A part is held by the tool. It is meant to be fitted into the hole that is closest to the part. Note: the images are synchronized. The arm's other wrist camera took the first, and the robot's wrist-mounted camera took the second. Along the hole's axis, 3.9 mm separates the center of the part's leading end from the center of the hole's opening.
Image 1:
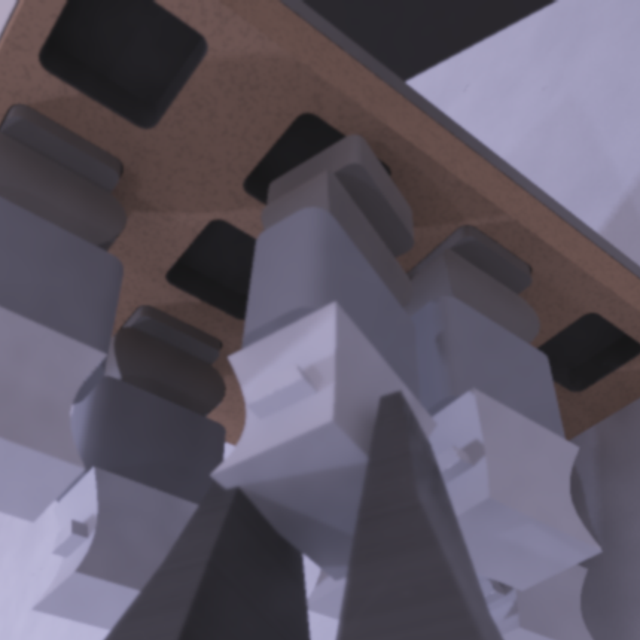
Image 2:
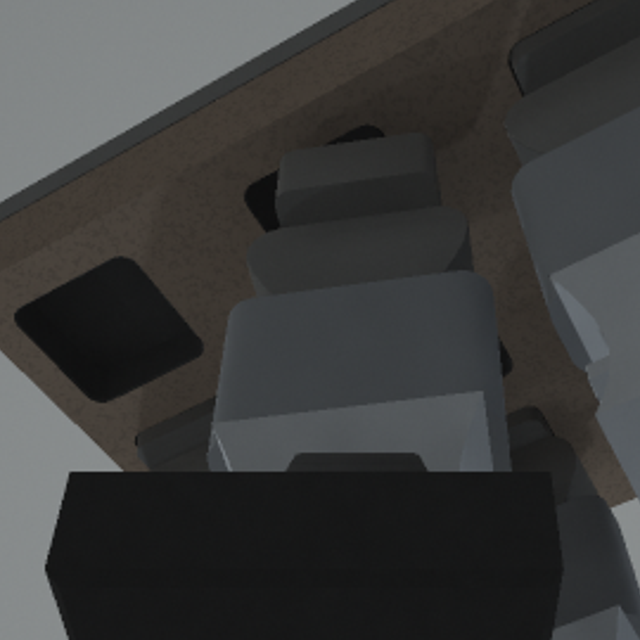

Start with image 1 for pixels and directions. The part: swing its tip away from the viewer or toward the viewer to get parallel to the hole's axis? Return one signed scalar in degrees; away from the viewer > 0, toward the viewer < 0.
-6

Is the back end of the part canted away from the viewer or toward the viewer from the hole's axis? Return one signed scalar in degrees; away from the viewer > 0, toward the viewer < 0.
-6

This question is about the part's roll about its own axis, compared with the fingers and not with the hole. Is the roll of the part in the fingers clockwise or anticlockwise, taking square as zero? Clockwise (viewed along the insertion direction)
anticlockwise

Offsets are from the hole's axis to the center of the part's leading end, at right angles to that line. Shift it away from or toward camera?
Toward

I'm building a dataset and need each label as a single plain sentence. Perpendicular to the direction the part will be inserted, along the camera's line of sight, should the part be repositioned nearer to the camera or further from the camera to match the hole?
It should be repositioned nearer to the camera.

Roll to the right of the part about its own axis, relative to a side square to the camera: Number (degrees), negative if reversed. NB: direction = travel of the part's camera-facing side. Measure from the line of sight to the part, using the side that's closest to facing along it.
-35

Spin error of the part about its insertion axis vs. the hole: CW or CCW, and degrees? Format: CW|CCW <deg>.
CW 18

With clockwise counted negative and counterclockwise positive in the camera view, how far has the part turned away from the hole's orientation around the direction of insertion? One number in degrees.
-18°

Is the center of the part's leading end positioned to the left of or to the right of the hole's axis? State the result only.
right
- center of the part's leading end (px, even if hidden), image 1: (341, 198)
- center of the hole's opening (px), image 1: (316, 179)
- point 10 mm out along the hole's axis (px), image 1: (316, 212)
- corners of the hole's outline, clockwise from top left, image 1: (305, 109), (394, 172), (326, 240), (239, 187)
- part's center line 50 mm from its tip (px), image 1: (337, 374)
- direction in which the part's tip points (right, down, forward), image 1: [0.00, -0.74, 0.67]
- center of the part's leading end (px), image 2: (367, 206)
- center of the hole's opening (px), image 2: (342, 215)
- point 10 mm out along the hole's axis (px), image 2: (348, 254)
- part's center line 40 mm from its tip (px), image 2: (362, 389)
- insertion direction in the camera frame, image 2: [-0.10, -0.75, 0.66]
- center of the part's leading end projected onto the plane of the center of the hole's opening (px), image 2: (364, 191)
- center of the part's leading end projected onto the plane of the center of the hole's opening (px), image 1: (341, 186)
